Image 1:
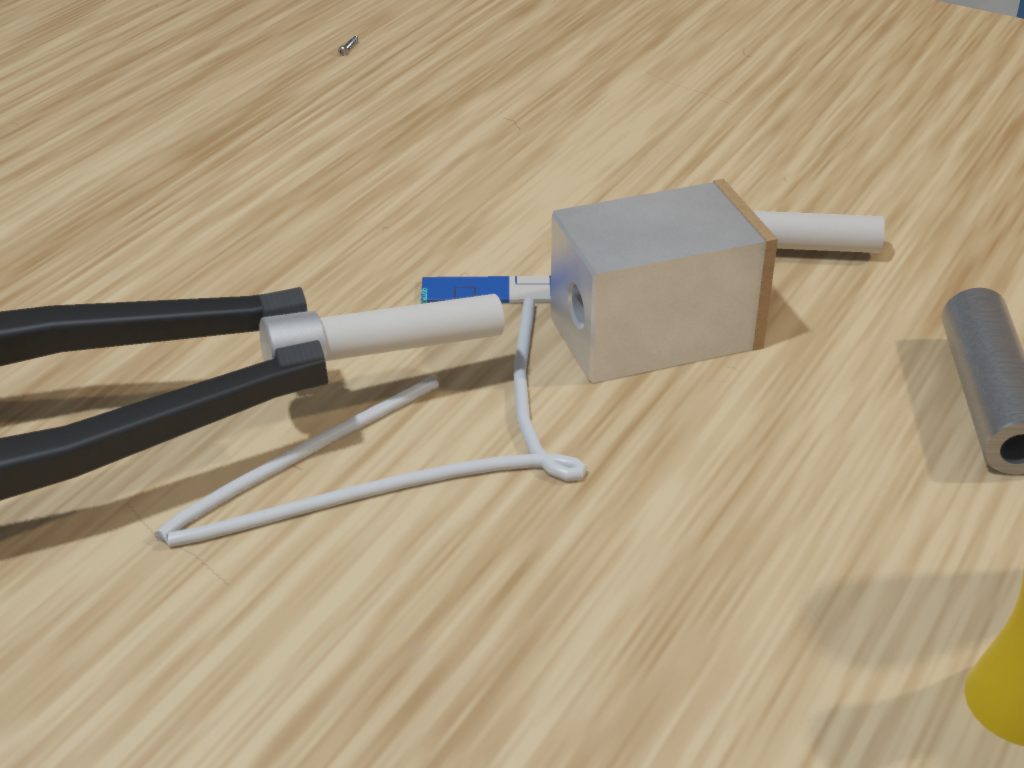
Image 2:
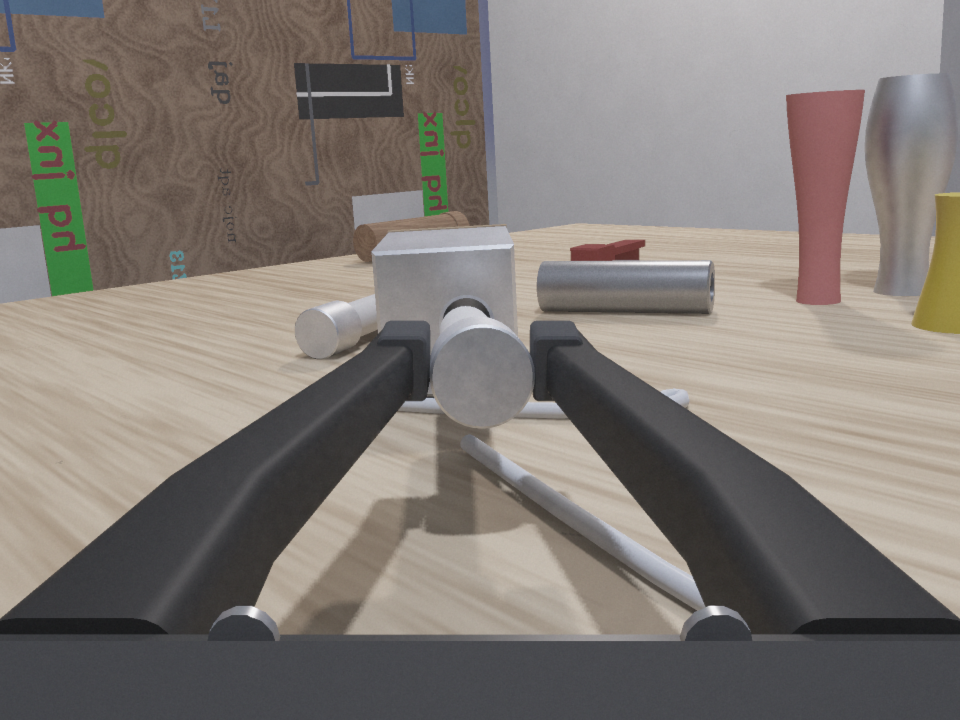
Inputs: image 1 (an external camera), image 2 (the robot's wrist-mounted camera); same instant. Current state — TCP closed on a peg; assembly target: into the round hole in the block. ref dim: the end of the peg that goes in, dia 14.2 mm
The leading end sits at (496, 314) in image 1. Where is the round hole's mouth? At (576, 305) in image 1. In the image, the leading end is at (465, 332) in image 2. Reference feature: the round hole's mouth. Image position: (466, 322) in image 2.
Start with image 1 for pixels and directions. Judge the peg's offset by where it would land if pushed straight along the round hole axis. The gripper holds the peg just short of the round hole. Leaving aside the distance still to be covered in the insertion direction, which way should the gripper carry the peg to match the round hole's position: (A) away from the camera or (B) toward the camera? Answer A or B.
A

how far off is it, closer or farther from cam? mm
closer, 2 mm

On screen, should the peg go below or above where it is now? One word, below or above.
below

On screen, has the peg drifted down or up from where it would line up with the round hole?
Up

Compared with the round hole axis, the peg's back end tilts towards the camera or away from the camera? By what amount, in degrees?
towards, 5°

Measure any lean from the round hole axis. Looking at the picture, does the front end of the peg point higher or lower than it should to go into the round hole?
lower

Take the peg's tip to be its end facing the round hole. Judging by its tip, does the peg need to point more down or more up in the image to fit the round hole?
up
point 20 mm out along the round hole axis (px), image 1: (521, 316)
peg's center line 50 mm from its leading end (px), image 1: (353, 335)
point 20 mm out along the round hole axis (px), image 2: (466, 335)
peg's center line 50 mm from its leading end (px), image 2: (474, 356)
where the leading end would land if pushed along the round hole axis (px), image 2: (465, 313)
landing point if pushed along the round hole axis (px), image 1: (576, 299)
